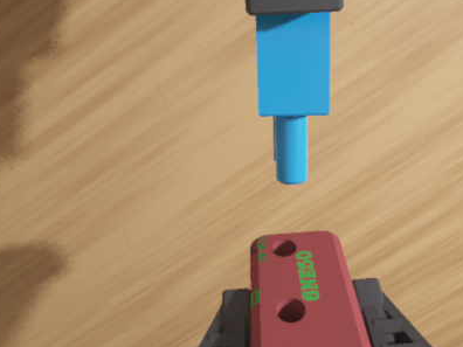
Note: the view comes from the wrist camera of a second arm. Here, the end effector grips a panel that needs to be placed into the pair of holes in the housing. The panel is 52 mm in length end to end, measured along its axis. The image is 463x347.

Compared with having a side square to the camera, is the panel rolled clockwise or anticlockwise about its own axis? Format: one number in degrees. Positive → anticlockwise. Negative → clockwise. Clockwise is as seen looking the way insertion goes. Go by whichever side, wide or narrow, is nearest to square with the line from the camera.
3.4

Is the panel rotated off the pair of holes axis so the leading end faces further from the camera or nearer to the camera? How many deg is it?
20.3° nearer

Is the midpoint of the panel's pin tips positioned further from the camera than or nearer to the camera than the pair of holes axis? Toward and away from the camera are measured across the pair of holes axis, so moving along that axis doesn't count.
further

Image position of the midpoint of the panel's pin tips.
(288, 170)

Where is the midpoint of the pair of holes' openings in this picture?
(287, 276)

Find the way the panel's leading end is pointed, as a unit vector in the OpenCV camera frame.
[0.02, 0.98, 0.19]

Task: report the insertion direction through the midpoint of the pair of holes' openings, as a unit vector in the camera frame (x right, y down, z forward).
[0.04, 0.86, 0.52]

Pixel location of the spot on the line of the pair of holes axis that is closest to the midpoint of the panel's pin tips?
(283, 179)

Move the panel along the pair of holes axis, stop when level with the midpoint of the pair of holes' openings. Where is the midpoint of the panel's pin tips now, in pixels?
(291, 265)
